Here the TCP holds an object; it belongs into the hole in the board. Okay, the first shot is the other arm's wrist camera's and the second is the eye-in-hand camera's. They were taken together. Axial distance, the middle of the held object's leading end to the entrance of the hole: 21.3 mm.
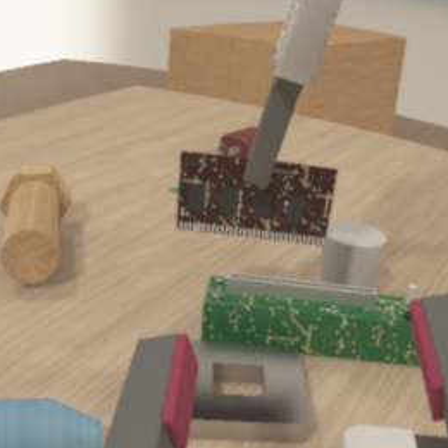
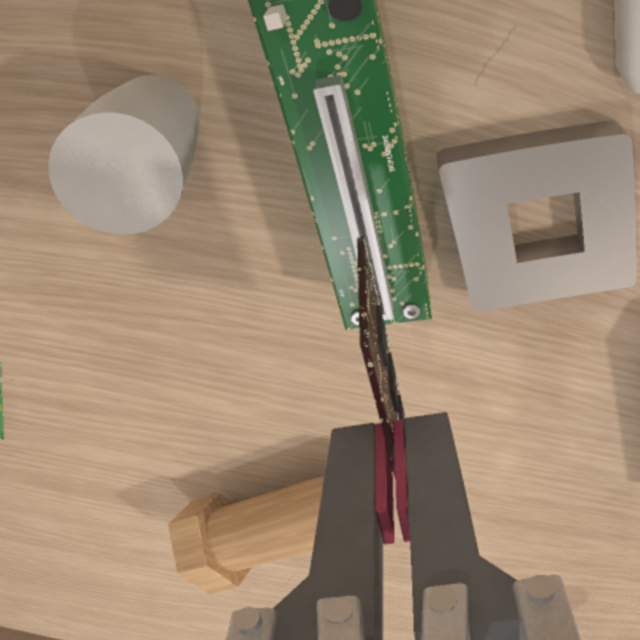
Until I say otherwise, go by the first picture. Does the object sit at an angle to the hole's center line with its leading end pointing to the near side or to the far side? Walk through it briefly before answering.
If it were straight, the object would be seen about 67° from end-on
It's seen about 65° from end-on
Its back end leans 67 - 65 = 2° to the near side, so its leading end points to the far side
So: Far side
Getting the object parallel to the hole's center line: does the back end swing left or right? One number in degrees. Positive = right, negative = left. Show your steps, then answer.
Leading end at (250, 236)
20 mm back along its center line: (255, 194)
If it were straight, that would be at (254, 193)
The difference has a component of 0.9 px right
At about 2.37 px/mm, that's 0.9 / 2.37 = 0.4 mm
Its back end leans asin(0.4 / 20) = 1° that way, so its leading end points left
So: -1
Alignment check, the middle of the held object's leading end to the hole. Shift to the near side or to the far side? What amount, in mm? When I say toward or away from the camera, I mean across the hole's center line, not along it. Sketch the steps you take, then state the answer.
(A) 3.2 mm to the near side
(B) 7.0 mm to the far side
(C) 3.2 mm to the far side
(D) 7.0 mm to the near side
The first picture: leading end at (250, 236), hole at (302, 283)
The second picture: leading end at (386, 346), hole at (358, 215)
Let g be the gap along the axis, d the offset away from the first picture's camera, and s the offset to the right in the first picture
s ≈ -25.4 mm
In the first picture it looks 17.0 mm out along the axis: 0.89 g + 0.45 d + 0.02 s = 17.0
In the second picture it looks 8.0 mm across the axis (right is positive): -0.98 d - 0.19 s = 8.0
Solving: g = 21.3 mm, d = -3.2 mm
So: C
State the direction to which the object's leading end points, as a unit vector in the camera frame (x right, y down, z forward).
[-0.10, 0.80, 0.59]
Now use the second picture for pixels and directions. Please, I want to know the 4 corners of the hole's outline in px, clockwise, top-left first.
(324, 99), (334, 97), (384, 312), (377, 313)
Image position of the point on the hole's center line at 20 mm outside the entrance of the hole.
(357, 261)
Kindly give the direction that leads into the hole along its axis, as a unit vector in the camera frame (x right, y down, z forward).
[0.05, -0.80, 0.60]
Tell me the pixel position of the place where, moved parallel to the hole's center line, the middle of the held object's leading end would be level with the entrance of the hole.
(385, 293)
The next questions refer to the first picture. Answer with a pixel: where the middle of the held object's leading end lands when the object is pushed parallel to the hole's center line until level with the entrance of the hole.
(246, 279)
